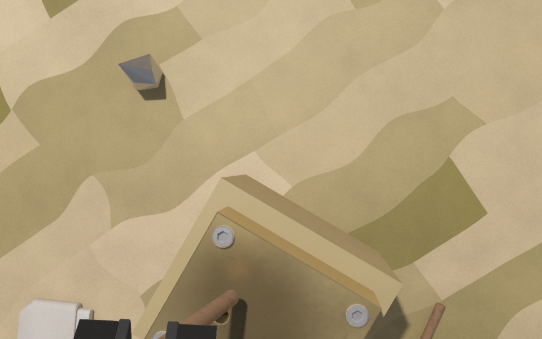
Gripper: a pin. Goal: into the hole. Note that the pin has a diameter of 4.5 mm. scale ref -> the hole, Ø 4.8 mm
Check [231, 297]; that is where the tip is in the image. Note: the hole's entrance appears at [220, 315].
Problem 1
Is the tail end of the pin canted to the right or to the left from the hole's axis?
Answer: left

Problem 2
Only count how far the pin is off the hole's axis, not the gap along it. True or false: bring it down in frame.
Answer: True
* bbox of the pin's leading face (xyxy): [224, 289, 239, 304]
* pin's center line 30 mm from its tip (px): [196, 323]
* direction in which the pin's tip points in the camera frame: [0.22, 0.00, 0.98]
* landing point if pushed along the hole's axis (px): [236, 289]
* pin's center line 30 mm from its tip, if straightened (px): [215, 324]
